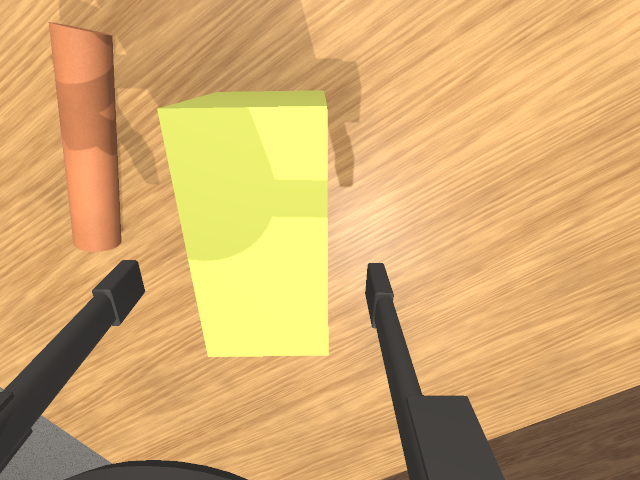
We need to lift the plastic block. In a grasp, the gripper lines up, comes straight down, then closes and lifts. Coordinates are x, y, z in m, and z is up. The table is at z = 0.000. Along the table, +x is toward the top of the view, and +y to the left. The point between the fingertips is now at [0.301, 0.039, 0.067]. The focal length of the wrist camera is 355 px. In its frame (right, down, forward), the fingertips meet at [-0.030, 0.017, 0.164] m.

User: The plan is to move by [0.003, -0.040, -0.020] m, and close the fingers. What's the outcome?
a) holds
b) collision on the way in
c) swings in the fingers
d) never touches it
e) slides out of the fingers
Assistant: b
